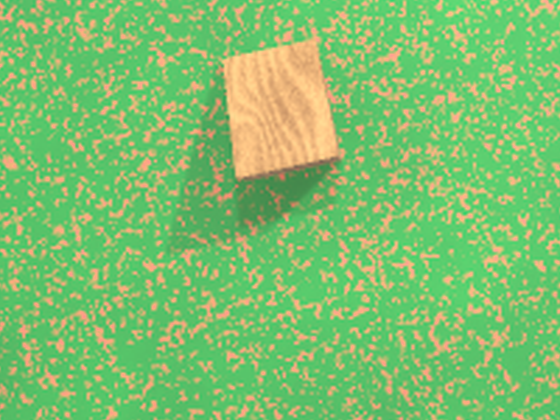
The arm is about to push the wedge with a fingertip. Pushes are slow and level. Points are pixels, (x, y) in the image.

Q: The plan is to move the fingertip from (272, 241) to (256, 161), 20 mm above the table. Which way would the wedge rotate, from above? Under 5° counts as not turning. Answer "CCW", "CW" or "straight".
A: CW
